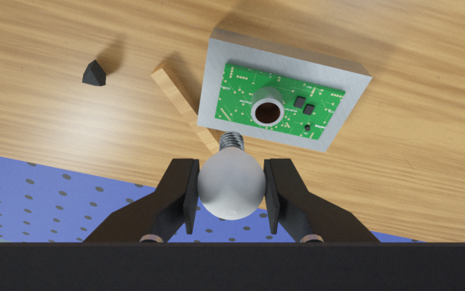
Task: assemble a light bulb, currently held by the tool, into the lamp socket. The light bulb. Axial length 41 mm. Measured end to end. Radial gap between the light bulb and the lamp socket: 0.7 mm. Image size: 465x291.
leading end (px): [231, 140]
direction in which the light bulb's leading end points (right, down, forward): [0.00, -0.65, 0.76]
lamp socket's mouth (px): [267, 113]
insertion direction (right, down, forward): [0.07, -0.65, 0.76]
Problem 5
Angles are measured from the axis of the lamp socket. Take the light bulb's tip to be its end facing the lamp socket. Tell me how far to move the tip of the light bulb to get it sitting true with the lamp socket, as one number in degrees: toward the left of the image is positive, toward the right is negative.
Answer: -4°
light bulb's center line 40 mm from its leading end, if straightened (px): [224, 209]
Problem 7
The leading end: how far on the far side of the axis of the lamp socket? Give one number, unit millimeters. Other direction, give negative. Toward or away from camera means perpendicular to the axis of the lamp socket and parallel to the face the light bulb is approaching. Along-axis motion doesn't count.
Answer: 4.2
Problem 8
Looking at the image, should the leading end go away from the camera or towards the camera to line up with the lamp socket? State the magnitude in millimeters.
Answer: towards, 4.2 mm
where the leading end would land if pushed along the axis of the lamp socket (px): [233, 119]
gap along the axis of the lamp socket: 17.6 mm
